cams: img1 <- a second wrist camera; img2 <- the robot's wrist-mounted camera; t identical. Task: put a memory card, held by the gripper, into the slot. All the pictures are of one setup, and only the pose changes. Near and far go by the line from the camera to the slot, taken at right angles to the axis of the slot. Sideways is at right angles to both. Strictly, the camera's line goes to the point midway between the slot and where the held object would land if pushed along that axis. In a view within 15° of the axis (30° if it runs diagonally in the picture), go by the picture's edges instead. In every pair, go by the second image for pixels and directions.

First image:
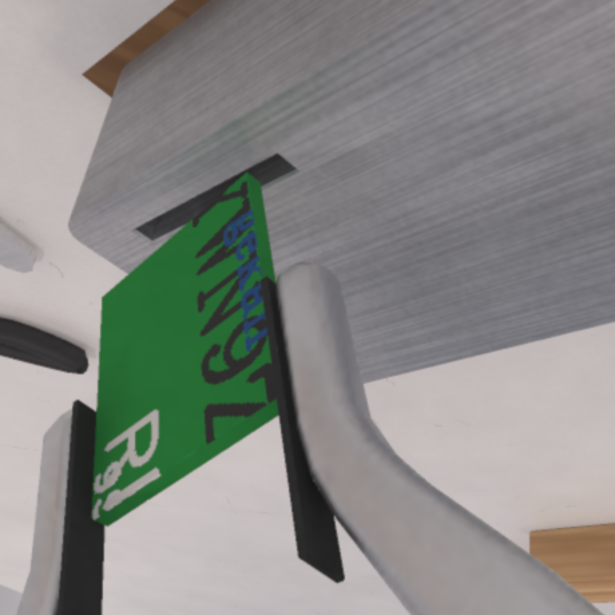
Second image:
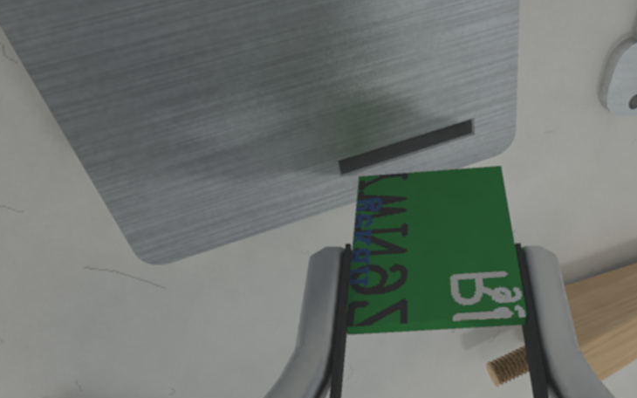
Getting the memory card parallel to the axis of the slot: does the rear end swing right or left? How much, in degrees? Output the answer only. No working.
20° right
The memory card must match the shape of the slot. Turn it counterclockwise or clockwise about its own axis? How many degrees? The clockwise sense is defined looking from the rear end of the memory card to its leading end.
0°
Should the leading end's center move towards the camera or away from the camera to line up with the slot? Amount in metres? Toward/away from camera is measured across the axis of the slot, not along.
0.002 m towards
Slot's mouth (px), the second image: (408, 147)
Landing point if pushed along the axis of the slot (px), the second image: (415, 155)
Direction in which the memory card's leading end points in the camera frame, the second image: [0.00, -0.71, 0.71]

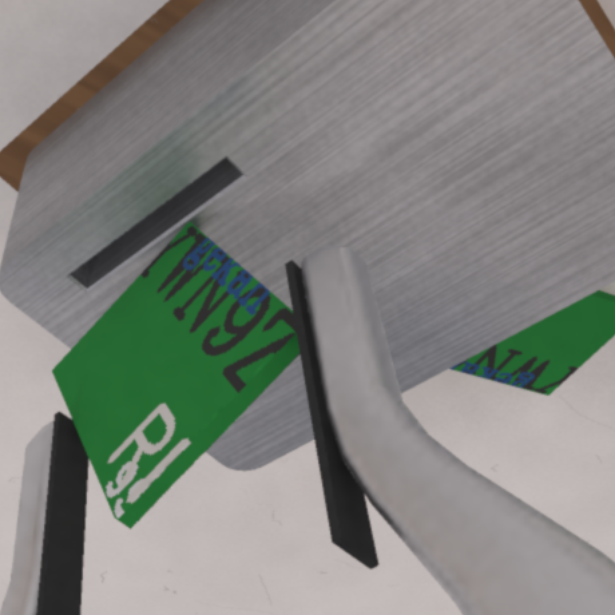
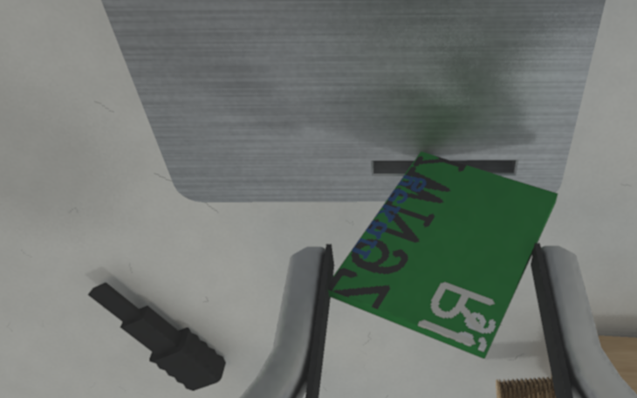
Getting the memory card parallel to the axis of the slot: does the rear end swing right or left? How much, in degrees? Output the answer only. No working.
26° right
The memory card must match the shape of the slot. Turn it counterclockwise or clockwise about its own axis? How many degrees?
0°
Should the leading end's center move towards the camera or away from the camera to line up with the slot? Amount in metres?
0.002 m away
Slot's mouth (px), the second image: (444, 168)
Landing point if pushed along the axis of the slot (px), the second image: (484, 155)
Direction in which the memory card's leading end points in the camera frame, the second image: [0.43, -0.69, 0.58]

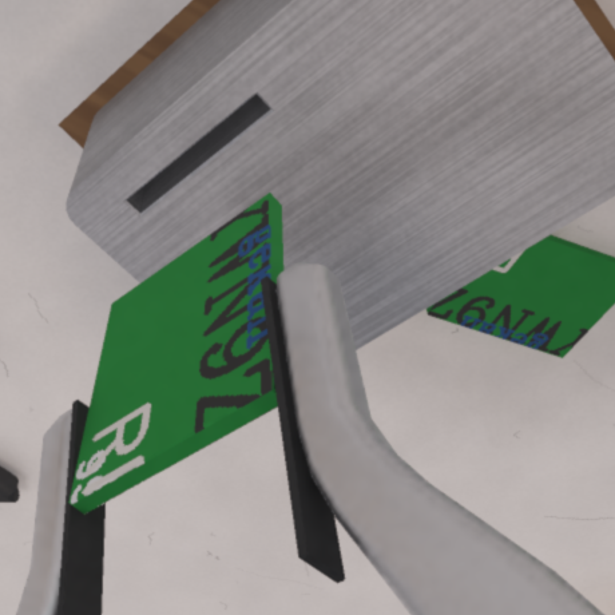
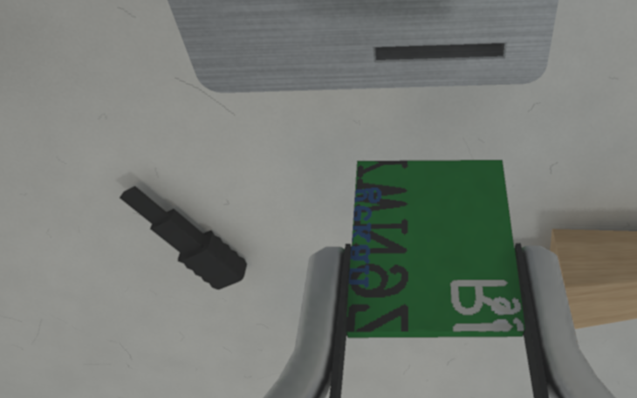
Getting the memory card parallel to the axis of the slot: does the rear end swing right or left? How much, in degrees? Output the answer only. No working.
0°
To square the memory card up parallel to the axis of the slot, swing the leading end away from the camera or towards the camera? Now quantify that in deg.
0°
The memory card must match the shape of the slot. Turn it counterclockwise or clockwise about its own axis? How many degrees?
2° counterclockwise
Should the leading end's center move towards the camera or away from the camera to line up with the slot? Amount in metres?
0.001 m towards
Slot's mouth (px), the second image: (439, 52)
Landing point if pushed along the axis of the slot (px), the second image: (425, 57)
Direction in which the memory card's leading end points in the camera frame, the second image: [0.00, -0.80, 0.60]

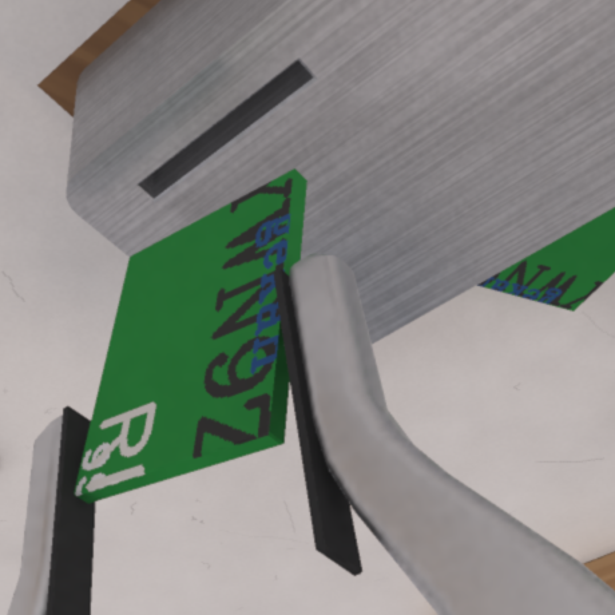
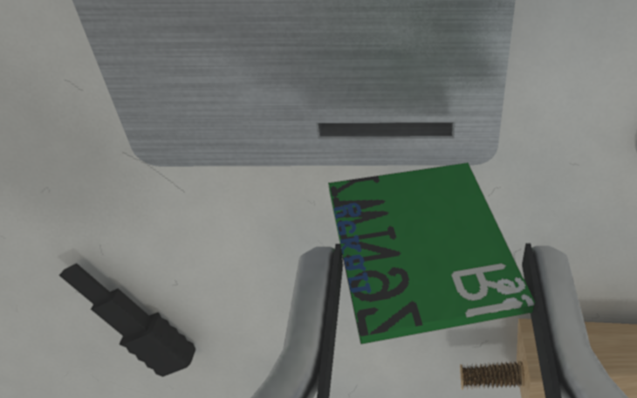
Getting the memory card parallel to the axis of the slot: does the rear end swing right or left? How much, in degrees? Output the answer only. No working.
13° left
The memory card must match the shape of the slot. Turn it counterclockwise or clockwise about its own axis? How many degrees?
0°
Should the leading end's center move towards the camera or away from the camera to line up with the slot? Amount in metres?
0.000 m
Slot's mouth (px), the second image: (385, 130)
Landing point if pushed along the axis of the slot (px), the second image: (400, 129)
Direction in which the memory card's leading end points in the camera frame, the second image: [-0.22, -0.69, 0.69]

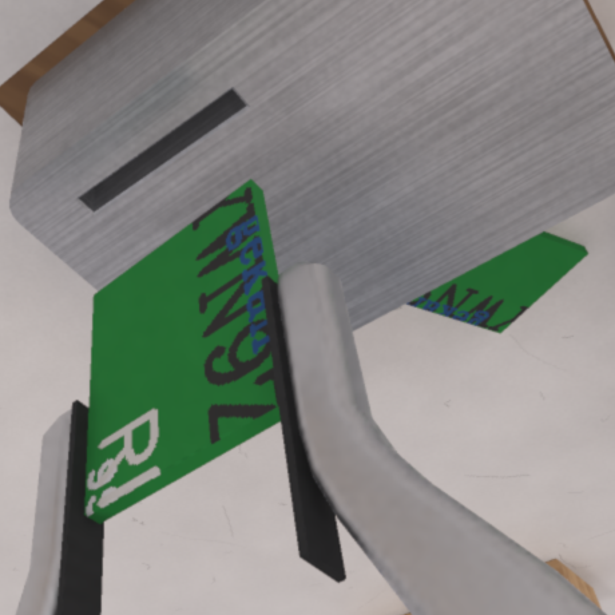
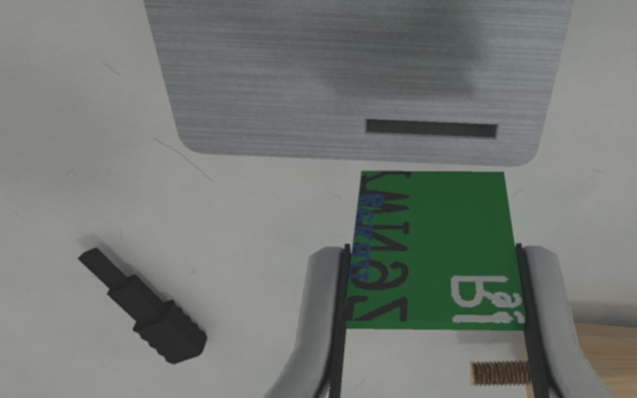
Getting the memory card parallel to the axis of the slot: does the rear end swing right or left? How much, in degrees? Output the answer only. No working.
1° right
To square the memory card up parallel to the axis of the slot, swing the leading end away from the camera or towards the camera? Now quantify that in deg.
0°
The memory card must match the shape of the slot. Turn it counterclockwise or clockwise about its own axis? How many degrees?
3° clockwise
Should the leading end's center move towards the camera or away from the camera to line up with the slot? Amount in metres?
0.002 m away
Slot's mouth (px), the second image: (431, 129)
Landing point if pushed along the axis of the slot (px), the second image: (430, 121)
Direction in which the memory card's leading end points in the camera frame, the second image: [0.02, -0.71, 0.71]
